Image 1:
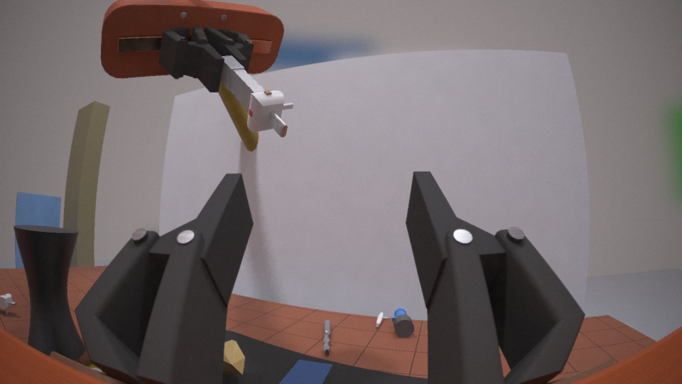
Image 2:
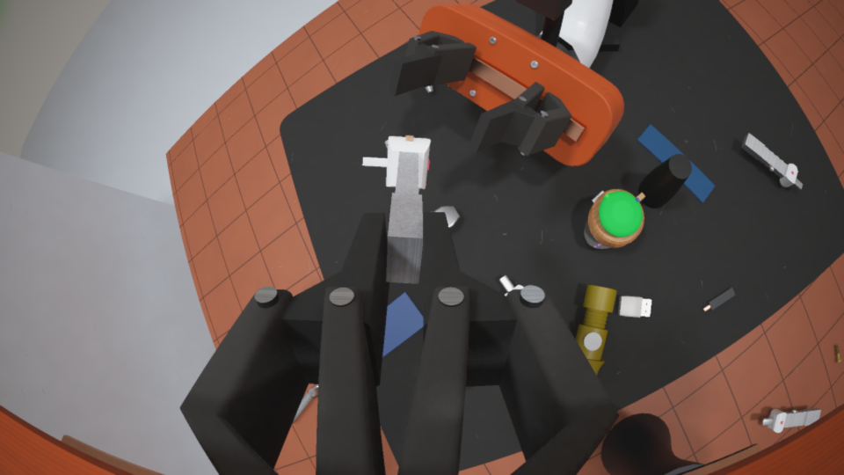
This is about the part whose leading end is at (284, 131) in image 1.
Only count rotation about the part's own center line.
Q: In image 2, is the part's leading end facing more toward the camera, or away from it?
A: away
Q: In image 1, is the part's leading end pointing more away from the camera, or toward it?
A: toward
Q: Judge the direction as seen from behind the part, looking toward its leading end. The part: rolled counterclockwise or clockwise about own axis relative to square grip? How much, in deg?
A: 5.5 deg clockwise
